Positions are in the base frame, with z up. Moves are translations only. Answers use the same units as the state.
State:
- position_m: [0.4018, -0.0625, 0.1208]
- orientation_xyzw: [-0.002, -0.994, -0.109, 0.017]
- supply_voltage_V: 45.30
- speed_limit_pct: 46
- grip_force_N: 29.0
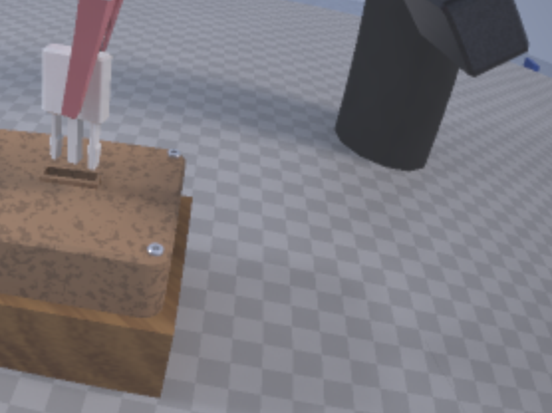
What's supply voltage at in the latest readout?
45.30 V
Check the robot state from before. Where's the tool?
[0.4018, -0.0625, 0.1208]
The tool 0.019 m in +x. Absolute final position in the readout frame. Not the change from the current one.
[0.4208, -0.0625, 0.1208]
